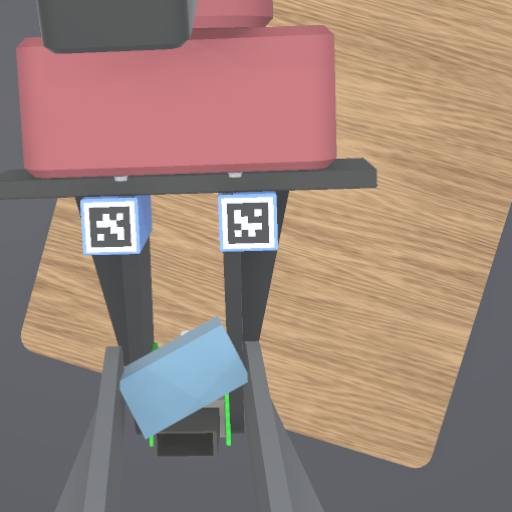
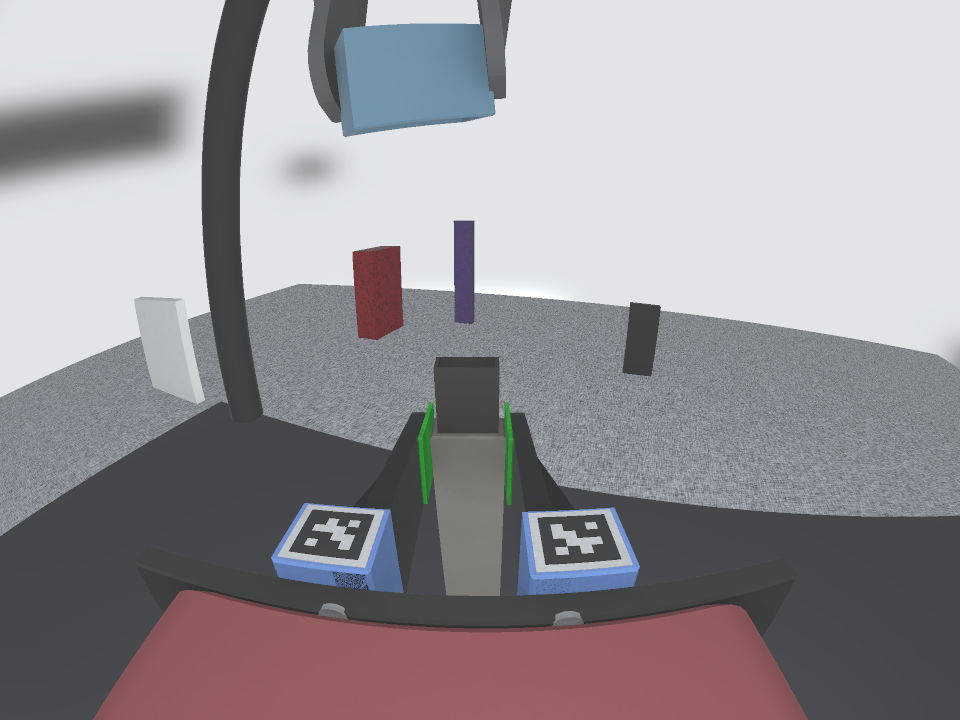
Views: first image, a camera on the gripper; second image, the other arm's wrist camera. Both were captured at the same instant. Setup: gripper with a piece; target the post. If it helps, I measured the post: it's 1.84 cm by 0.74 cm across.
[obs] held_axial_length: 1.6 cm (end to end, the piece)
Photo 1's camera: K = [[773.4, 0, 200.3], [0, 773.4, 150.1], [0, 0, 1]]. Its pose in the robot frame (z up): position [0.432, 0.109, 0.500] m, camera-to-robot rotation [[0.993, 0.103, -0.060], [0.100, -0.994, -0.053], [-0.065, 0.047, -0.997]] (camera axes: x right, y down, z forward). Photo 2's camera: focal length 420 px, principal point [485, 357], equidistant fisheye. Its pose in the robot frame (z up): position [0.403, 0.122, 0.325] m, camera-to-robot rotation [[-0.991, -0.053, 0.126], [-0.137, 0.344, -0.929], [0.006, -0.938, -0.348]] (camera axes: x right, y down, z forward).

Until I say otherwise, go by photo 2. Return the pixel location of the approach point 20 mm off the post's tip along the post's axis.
[465, 294]
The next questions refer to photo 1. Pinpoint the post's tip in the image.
[184, 444]
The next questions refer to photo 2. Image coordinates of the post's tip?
[467, 362]
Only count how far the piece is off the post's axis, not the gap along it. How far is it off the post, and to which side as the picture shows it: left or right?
9.3 mm to the left
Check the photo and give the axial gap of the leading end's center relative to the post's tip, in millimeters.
60.0 mm
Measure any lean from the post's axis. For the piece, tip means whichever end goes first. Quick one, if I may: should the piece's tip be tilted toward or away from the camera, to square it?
Toward
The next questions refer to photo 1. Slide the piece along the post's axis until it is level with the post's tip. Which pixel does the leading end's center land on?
[200, 312]
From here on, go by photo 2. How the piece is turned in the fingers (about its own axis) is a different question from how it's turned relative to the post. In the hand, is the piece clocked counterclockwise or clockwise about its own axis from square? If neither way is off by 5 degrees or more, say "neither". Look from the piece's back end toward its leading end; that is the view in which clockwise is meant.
Counterclockwise
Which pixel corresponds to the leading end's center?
[417, 124]
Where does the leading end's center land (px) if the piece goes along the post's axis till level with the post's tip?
[431, 438]
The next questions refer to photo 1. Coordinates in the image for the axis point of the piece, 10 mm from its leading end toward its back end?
[183, 375]
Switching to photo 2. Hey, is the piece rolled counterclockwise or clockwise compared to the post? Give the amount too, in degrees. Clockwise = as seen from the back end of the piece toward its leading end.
Counterclockwise, 27 degrees
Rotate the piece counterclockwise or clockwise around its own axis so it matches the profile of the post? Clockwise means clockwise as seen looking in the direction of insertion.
Clockwise
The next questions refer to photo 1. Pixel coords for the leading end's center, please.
[183, 366]
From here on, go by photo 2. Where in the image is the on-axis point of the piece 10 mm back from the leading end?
[410, 67]
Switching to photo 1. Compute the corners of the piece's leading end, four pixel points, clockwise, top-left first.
[122, 367], [217, 315], [244, 365], [148, 418]
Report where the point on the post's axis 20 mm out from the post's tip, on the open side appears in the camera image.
[178, 472]
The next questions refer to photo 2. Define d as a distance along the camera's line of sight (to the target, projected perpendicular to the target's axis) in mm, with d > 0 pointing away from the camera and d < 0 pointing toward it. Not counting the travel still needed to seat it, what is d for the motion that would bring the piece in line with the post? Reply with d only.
37.1
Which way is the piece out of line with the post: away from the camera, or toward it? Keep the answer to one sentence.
It is out of line toward the camera.
